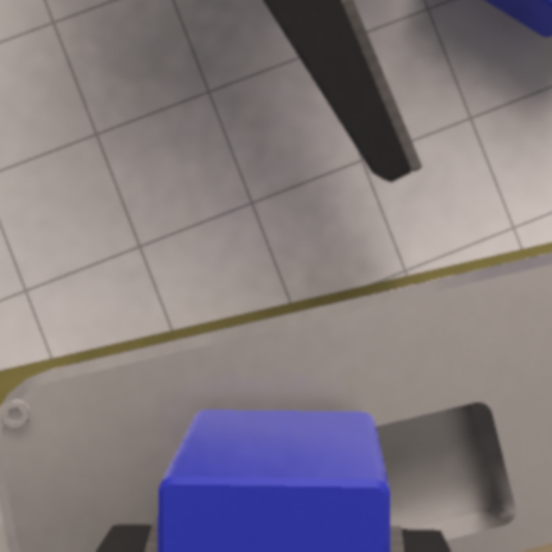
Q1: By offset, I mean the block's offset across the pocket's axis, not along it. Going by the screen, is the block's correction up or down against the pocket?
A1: The correction is down on the screen.

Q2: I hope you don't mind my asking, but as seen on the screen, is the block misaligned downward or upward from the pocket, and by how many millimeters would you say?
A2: Upward, 2.6 mm

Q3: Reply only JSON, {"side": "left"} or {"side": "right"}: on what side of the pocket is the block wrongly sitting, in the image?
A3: {"side": "left"}

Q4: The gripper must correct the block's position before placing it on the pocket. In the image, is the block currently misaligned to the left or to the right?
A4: To the left

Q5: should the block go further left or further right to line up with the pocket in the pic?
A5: further right

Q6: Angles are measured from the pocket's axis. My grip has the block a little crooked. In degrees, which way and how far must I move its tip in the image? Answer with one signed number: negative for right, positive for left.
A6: 5°

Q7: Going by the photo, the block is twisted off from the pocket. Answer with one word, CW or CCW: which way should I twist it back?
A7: CCW

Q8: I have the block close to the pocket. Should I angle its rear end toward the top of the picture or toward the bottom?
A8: Top

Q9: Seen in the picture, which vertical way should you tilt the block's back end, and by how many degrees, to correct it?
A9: Up, 7°

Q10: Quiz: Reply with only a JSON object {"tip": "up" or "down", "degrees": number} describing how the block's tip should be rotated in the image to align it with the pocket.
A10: {"tip": "down", "degrees": 7}
